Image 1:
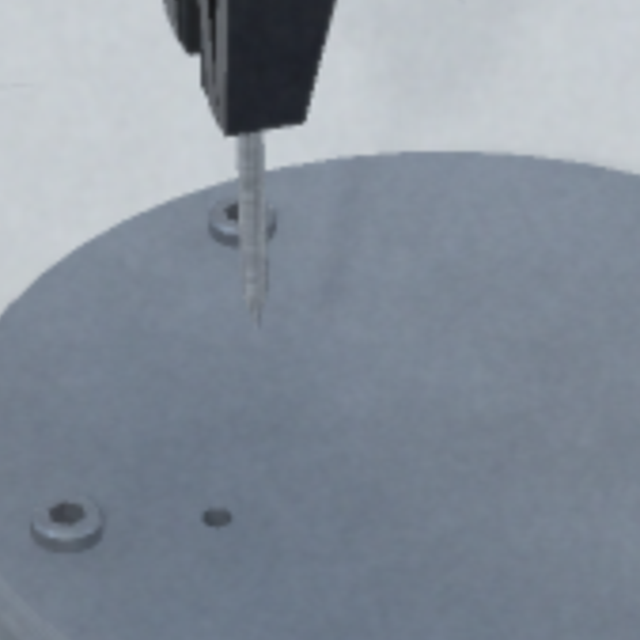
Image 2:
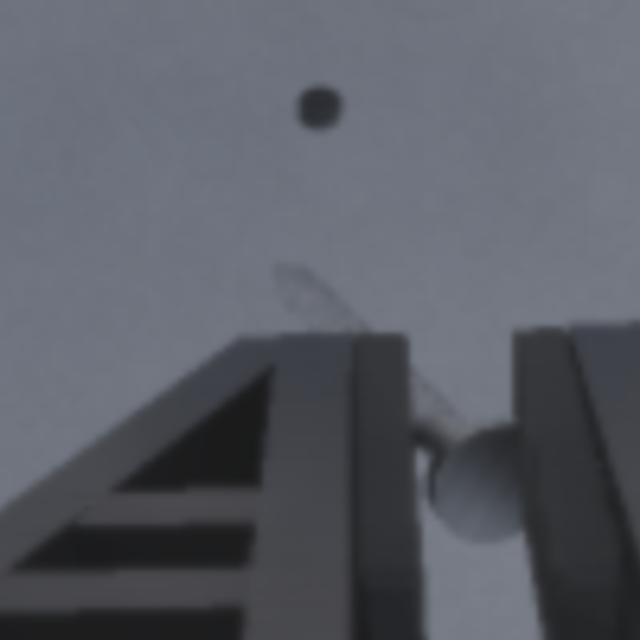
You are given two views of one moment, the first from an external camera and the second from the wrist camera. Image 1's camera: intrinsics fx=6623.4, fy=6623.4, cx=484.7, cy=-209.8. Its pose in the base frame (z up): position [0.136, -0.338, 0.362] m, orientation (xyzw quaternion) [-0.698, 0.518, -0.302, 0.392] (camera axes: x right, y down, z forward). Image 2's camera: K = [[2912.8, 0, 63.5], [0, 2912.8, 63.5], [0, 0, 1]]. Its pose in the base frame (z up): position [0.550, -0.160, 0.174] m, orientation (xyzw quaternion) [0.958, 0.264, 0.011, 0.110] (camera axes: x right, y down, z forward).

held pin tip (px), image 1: (256, 326)
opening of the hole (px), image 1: (217, 517)
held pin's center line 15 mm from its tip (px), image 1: (250, 159)
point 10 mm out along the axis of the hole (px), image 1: (216, 424)
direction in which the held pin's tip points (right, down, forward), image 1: [0.02, 0.96, 0.26]
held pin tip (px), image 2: (275, 266)
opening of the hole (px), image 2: (320, 108)
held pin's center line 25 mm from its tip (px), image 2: (455, 447)
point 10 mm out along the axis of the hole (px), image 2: (329, 151)
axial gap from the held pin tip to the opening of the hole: 22.2 mm
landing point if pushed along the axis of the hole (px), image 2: (262, 156)
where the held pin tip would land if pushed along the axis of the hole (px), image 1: (257, 535)

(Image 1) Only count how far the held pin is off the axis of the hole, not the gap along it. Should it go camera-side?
No.

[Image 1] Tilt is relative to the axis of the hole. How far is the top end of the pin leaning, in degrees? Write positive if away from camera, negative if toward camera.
+16°

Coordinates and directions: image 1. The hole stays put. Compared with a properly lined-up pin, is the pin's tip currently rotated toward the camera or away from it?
The tip is rotated 16° toward the camera.

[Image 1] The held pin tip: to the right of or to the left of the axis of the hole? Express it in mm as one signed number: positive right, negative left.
3.5

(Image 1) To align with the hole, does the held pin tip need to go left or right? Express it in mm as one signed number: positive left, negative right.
3.5
